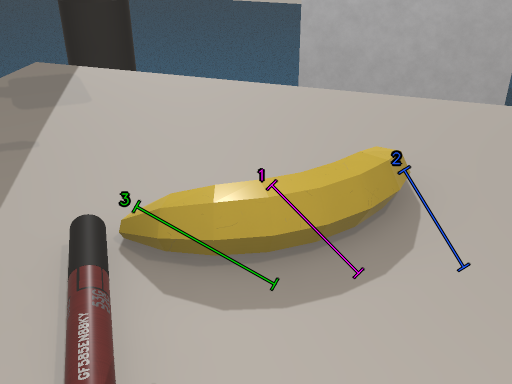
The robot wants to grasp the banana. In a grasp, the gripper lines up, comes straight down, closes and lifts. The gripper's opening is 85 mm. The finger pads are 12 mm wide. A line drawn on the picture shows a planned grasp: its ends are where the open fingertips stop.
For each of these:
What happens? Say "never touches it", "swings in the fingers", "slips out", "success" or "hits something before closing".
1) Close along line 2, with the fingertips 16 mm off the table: hits something before closing
